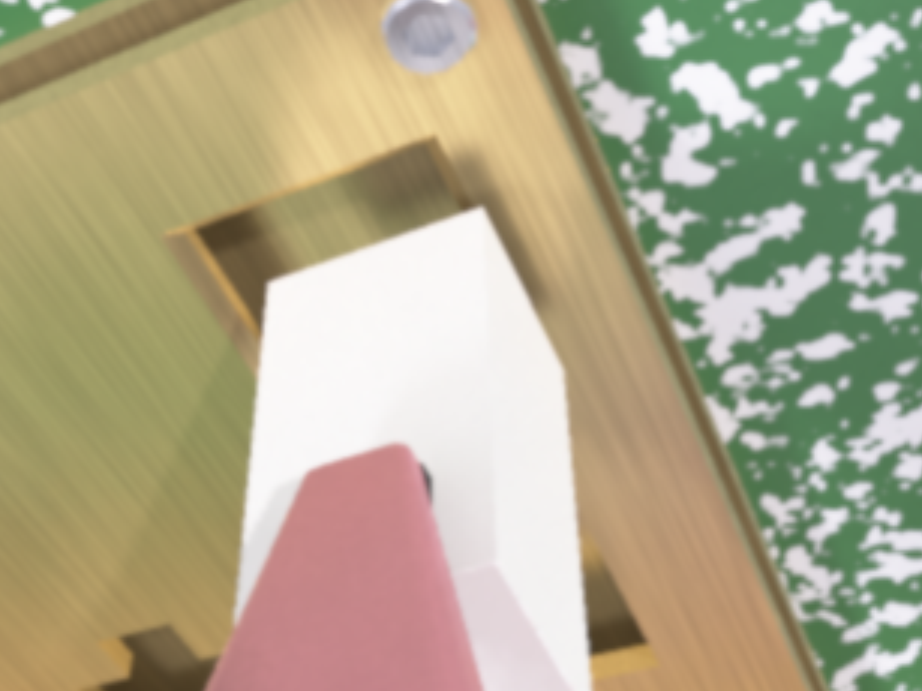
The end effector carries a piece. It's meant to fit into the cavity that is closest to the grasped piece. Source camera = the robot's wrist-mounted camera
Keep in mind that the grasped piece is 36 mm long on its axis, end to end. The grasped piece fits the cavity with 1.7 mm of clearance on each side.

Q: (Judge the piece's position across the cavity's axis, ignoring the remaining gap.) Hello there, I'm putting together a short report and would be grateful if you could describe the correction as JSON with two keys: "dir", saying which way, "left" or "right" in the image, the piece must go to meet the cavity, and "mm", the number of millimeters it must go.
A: {"dir": "left", "mm": 5.2}
